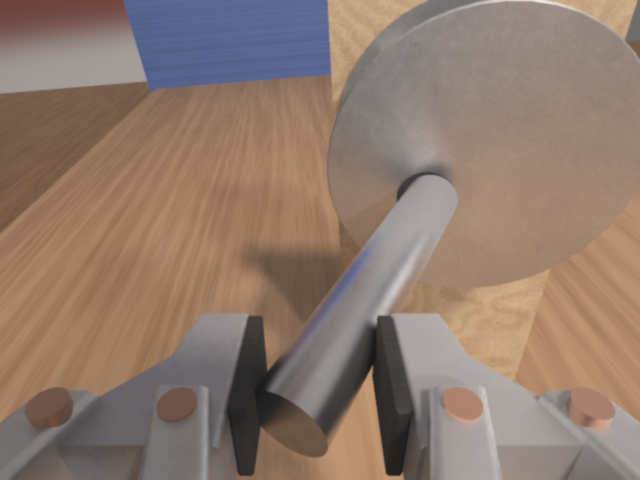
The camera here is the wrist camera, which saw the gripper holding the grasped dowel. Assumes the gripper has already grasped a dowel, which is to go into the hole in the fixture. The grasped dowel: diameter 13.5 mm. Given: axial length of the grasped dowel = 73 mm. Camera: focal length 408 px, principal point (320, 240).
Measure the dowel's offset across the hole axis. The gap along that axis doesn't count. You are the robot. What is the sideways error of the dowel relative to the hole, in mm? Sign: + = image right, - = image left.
+2.0 mm
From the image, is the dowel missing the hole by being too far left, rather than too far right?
No
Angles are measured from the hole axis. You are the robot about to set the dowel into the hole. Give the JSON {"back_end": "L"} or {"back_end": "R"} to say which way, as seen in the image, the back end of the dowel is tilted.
{"back_end": "L"}
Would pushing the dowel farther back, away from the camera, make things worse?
No
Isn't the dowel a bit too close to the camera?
Yes
